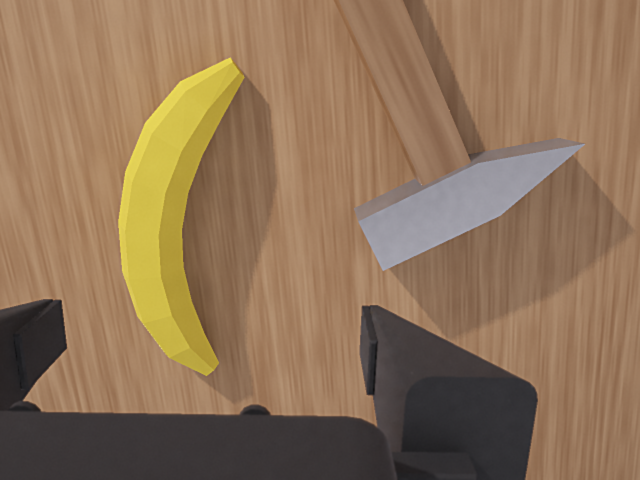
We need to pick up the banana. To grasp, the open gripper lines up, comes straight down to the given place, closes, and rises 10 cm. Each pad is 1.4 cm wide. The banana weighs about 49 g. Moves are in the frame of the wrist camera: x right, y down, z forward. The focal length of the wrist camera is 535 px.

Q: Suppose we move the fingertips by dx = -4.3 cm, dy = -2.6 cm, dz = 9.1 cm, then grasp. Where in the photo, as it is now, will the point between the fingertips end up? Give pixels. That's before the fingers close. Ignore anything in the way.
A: (156, 232)

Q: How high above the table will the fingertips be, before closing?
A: 0.8 cm

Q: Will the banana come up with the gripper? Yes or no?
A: Yes

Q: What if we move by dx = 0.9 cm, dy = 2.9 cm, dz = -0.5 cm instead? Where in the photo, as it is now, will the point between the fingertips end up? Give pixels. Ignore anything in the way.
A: (245, 445)

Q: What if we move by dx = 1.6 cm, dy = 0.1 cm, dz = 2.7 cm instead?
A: (283, 314)
